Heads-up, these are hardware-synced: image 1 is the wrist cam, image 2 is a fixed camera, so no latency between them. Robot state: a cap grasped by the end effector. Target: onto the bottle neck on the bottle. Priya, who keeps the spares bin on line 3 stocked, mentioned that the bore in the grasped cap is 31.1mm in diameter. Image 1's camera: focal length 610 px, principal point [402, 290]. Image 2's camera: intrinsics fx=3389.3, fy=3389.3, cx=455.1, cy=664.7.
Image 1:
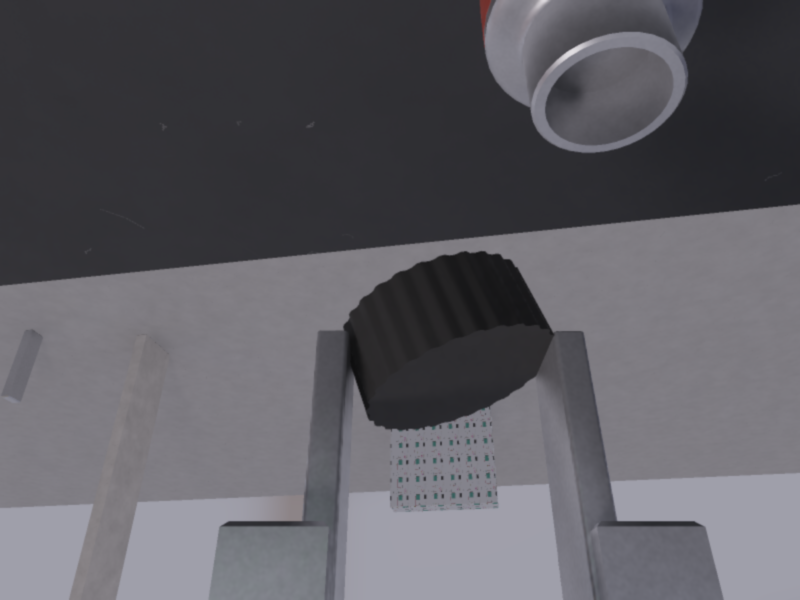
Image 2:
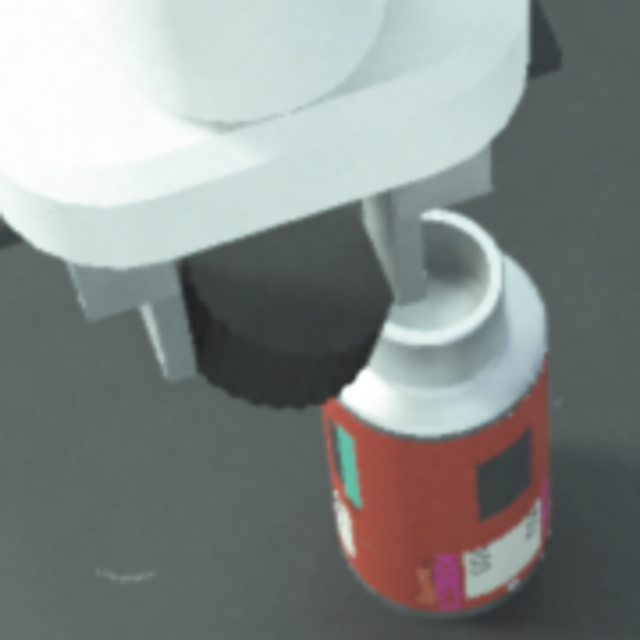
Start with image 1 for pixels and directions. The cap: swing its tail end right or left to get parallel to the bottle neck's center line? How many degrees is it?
Left, 19°
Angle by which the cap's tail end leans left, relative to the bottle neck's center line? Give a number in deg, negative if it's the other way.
-19
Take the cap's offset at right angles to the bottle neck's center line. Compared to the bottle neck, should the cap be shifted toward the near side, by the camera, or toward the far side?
Toward the near side, 11 mm.
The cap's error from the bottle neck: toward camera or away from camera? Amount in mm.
Away from camera, 11 mm.
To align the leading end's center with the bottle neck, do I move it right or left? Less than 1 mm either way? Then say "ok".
Right
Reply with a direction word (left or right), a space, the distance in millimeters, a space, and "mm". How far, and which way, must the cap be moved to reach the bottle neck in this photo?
right 39 mm
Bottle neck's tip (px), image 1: [607, 100]
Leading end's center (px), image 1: [433, 312]
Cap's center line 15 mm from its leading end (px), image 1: [461, 378]
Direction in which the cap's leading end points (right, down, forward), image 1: [-0.32, -0.79, 0.52]
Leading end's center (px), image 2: [271, 324]
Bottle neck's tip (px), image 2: [426, 275]
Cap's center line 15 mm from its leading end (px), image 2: [290, 272]
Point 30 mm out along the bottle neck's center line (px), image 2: [419, 189]
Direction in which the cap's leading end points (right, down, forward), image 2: [-0.27, 0.51, 0.82]
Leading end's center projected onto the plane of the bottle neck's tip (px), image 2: [287, 423]
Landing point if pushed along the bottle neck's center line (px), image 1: [428, 172]
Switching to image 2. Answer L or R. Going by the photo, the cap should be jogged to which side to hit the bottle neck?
R
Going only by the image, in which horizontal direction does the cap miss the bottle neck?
Leftward
